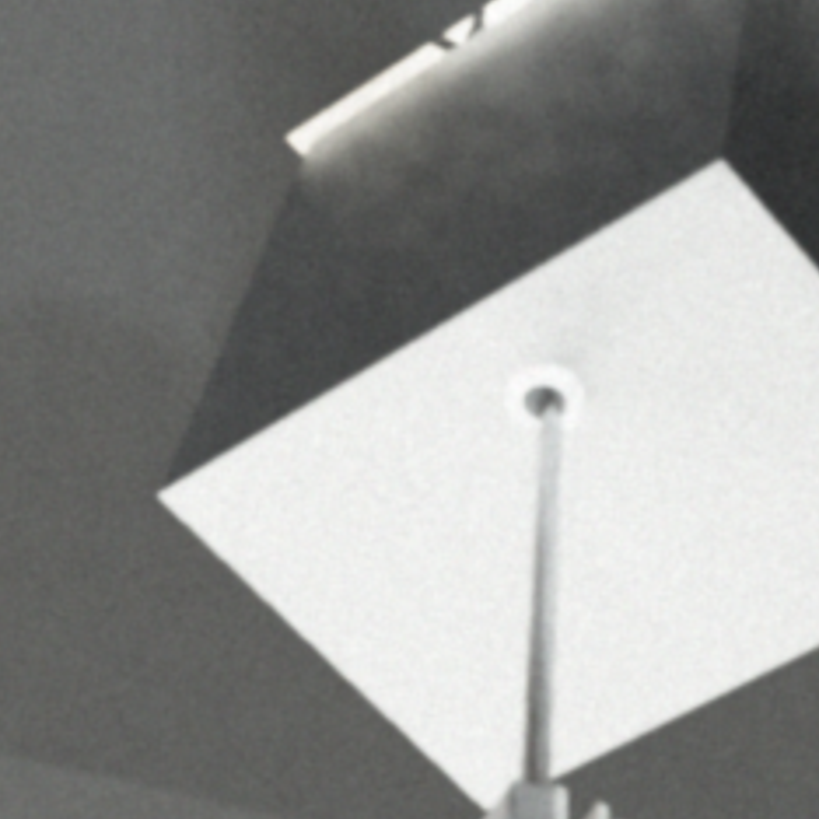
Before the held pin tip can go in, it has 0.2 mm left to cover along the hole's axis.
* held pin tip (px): [551, 403]
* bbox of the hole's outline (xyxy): [520, 384, 568, 422]
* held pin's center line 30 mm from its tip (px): [540, 659]
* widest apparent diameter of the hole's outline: 48 px
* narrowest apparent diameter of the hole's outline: 38 px
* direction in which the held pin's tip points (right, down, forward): [-0.03, -0.43, 0.90]
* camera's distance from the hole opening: 19.8 cm
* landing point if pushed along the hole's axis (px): [551, 401]
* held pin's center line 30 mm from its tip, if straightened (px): [488, 678]
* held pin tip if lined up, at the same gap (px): [544, 404]
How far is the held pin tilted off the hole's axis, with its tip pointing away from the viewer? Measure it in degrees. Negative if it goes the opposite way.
+4.9
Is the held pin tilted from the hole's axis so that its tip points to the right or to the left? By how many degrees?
left, 6.1°
